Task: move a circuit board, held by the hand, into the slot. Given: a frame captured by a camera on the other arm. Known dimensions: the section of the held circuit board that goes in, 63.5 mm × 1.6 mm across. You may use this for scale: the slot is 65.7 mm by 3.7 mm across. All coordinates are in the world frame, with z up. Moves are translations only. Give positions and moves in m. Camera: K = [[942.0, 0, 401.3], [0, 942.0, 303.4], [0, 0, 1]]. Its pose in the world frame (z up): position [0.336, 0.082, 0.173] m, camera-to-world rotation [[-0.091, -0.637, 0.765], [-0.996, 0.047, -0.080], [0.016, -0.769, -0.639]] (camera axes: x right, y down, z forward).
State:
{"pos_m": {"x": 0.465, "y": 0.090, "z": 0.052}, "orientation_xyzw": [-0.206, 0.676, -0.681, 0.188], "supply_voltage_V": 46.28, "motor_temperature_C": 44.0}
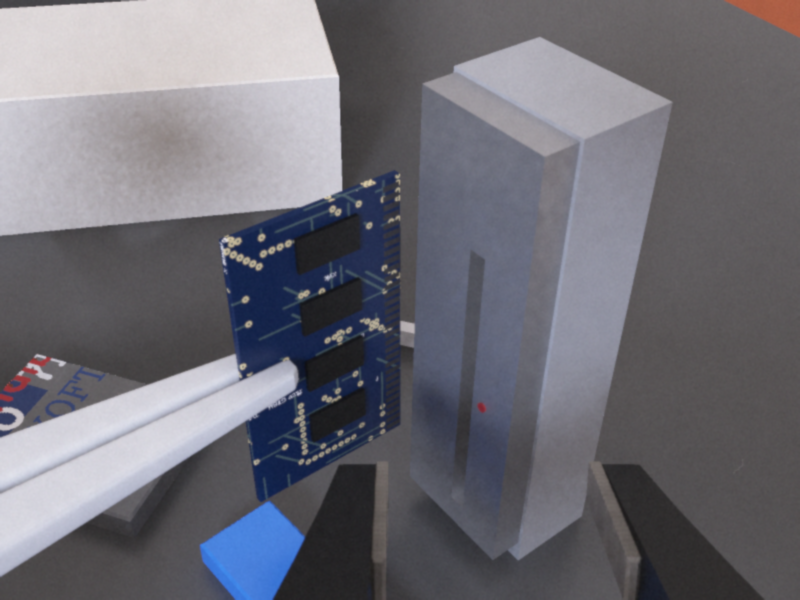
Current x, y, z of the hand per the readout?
{"x": 0.465, "y": 0.090, "z": 0.052}

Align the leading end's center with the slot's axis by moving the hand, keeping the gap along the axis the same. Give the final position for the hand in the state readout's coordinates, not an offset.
{"x": 0.447, "y": 0.079, "z": 0.046}
